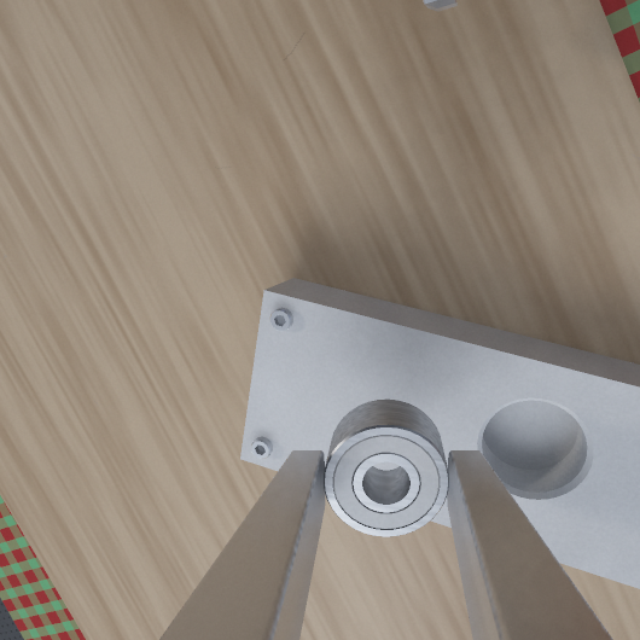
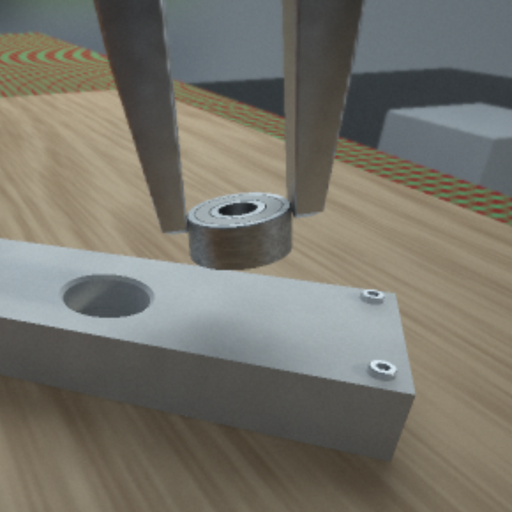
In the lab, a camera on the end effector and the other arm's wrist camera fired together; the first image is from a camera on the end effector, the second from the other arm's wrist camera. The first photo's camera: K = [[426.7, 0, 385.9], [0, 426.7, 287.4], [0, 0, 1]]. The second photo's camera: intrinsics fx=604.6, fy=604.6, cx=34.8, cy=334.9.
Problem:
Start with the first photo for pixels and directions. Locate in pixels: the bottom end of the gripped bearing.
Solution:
(386, 451)
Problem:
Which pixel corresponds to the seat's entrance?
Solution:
(533, 449)
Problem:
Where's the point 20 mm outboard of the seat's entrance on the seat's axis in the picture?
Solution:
(550, 515)
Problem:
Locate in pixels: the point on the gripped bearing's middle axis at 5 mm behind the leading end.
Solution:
(386, 467)
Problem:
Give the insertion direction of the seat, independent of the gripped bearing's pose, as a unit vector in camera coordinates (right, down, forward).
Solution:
[0.19, -0.19, 0.96]
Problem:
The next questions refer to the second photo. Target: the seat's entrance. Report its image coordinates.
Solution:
(106, 294)
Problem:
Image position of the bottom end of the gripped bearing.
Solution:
(239, 249)
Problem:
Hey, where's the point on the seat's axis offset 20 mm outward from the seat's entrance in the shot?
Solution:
(109, 217)
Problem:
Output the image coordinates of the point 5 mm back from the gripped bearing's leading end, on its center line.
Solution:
(238, 228)
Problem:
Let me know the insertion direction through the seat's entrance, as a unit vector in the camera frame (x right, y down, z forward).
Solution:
[0.02, 0.86, 0.51]
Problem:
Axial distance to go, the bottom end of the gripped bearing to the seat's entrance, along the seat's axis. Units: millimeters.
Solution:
16.2 mm
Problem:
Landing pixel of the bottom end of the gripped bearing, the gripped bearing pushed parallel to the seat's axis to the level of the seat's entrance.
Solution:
(229, 314)
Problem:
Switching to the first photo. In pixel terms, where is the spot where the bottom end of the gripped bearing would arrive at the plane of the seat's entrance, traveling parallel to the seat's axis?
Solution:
(400, 411)
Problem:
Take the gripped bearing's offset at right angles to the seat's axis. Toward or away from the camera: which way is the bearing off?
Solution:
Toward the camera
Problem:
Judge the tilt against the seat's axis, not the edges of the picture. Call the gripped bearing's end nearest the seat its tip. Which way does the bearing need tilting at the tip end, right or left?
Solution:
Right
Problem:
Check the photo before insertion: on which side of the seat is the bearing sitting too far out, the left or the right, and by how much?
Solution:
The left, 29.0 mm
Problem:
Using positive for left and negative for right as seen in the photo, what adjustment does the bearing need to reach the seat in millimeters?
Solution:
-29.0 mm
